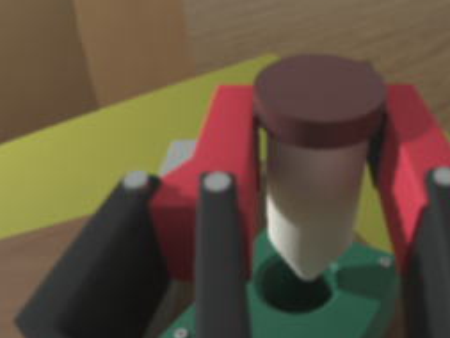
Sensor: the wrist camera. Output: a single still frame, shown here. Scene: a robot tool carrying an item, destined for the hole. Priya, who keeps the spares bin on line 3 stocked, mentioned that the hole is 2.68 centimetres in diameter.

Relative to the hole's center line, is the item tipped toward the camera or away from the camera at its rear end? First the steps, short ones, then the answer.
If it were straight, the item would be seen about 40° from end-on
It's seen about 35° from end-on
Its rear end leans 40 - 35 = 5° toward the camera, so its lower end points away from the camera
Answer: toward
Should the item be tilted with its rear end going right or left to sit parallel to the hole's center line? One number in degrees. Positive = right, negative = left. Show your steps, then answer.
Lower end at [308, 272]
50 mm back along its center line: [315, 164]
If it were straight, that would be at [302, 154]
The difference has a component of 12.3 px right
At about 3.69 px/mm, that's 12.3 / 3.69 = 3.3 mm
Its rear end leans asin(3.3 / 50) = 4° that way, so its lower end points left
Answer: -4
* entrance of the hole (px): [297, 279]
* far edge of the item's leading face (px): [307, 265]
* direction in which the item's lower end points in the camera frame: [0.00, 0.86, 0.50]
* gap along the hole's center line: 1.6 mm
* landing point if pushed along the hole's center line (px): [308, 275]
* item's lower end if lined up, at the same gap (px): [297, 277]
